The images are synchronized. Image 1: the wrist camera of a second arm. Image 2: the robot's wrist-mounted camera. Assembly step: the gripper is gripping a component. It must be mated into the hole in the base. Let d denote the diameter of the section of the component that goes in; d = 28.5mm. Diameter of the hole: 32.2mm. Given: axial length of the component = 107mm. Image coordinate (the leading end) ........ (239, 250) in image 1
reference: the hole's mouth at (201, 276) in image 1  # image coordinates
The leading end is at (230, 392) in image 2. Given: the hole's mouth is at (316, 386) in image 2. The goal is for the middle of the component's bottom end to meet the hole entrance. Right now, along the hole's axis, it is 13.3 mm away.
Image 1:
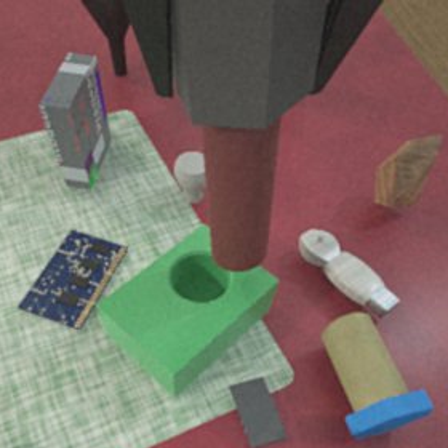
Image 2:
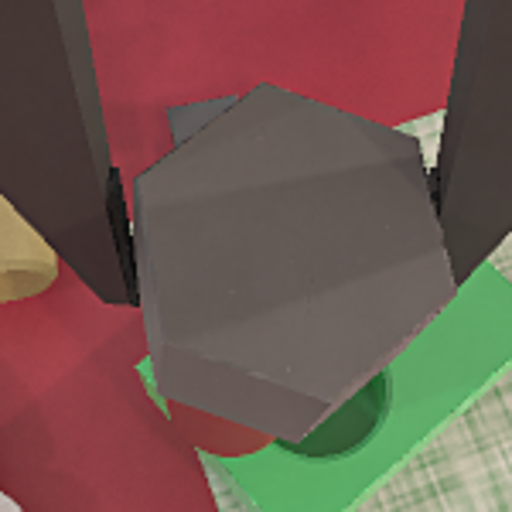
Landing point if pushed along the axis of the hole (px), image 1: (236, 267)
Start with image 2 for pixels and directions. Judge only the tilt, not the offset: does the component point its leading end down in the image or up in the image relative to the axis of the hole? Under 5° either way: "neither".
neither
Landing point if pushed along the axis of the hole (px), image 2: (232, 405)
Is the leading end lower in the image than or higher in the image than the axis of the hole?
Lower
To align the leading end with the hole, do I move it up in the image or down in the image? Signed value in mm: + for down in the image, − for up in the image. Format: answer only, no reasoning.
-4.4
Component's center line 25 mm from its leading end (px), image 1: (239, 209)
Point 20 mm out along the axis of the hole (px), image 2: (319, 364)
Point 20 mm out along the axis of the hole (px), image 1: (202, 248)
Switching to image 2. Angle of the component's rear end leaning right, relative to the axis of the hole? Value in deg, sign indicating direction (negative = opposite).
7
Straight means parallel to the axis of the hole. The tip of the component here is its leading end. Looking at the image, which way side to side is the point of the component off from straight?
Left
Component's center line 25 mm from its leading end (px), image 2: (240, 367)
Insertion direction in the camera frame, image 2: [0.00, 0.33, 0.95]
